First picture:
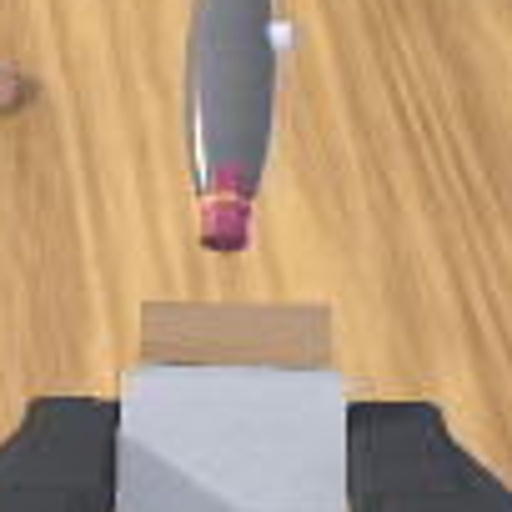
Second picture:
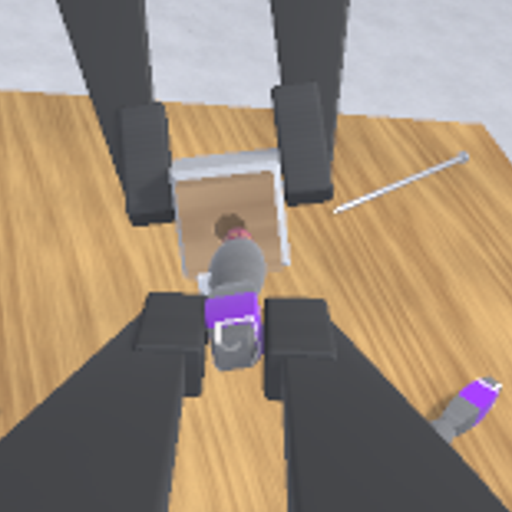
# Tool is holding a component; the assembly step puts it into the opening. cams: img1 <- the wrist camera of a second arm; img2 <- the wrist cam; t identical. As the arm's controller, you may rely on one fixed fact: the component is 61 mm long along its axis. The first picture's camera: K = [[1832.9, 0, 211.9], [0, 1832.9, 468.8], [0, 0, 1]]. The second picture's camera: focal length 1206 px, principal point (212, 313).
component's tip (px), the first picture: (223, 243)
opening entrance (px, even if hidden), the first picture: (238, 336)
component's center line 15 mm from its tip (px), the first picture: (228, 116)
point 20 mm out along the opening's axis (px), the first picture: (243, 163)
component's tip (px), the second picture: (238, 241)
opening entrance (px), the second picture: (229, 230)
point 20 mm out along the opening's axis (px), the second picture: (227, 257)
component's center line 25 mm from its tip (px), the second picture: (236, 279)
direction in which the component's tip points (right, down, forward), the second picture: [0.03, -0.32, 0.95]
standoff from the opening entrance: 10.4 mm
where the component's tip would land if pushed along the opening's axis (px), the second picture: (238, 227)
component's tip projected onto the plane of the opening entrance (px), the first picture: (220, 334)
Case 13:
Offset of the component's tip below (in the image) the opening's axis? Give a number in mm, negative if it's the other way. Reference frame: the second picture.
-0.5
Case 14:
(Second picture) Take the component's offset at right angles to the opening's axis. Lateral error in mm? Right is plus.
1.8 mm
